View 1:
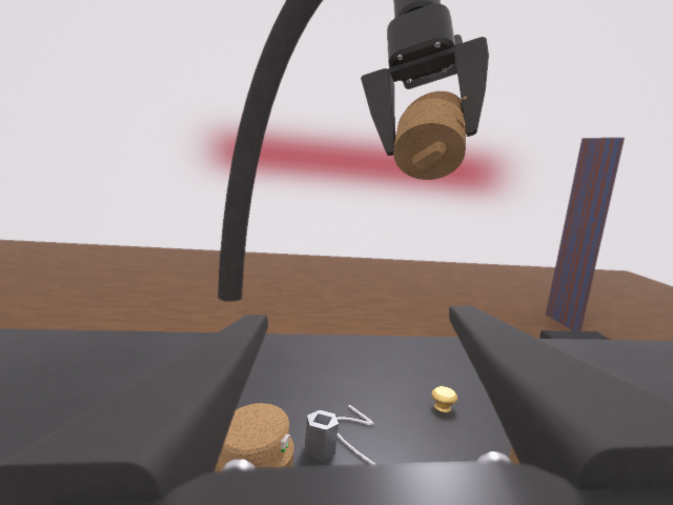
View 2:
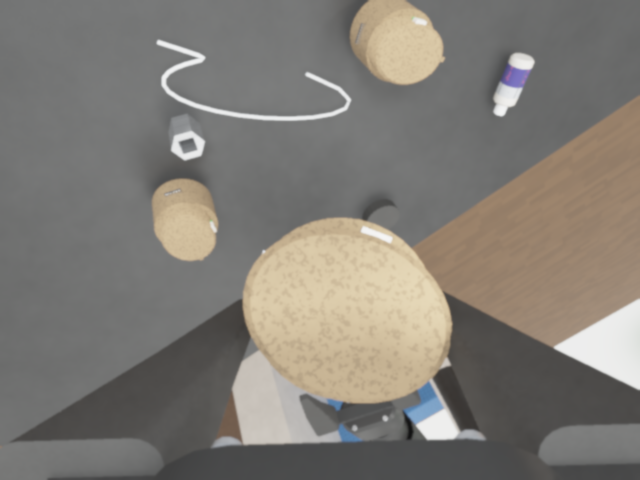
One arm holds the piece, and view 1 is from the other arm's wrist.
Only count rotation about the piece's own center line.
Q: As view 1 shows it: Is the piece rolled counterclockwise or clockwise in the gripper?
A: counterclockwise
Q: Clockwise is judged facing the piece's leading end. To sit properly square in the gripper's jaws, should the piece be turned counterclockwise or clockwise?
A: clockwise
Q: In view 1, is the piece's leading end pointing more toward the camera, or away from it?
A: toward
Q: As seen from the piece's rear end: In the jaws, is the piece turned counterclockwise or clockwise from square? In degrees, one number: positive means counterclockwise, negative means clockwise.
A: -23.5
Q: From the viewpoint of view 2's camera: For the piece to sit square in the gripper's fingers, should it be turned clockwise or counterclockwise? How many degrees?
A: 23.5 degrees counterclockwise
